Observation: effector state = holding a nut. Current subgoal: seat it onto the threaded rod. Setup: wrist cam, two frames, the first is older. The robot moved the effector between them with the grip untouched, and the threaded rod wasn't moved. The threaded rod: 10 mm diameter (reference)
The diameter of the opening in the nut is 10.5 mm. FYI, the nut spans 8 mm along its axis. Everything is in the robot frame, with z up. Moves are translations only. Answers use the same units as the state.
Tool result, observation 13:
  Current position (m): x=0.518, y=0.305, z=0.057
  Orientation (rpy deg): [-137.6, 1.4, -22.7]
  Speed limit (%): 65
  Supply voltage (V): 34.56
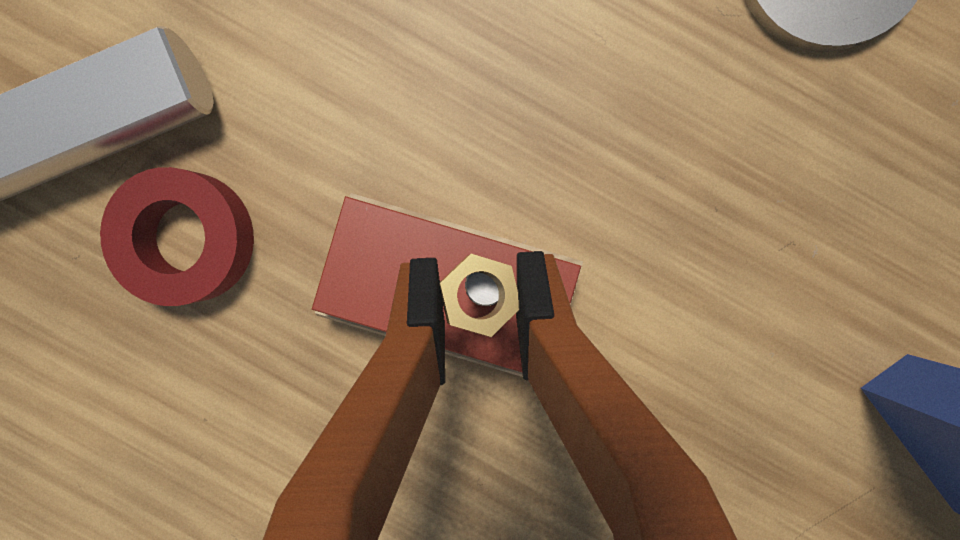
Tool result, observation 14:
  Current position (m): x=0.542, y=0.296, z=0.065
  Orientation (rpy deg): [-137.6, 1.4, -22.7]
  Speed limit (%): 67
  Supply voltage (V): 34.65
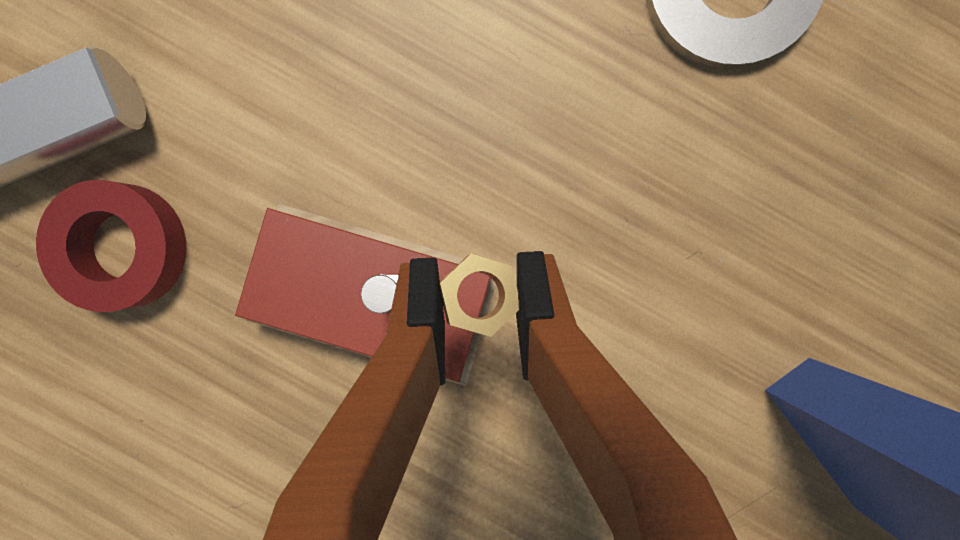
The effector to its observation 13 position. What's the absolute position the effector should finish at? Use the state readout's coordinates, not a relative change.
x=0.518, y=0.305, z=0.057

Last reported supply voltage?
34.65 V

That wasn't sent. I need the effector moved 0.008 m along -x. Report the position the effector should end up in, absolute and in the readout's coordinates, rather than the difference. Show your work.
Now at x=0.542, y=0.296, z=0.065
Move by x=-0.008, y=0.000, z=0.000
x: 0.542 - 0.008 = 0.534
y: 0.296 + 0.000 = 0.296
z: 0.065 + 0.000 = 0.065
So: x=0.534, y=0.296, z=0.065
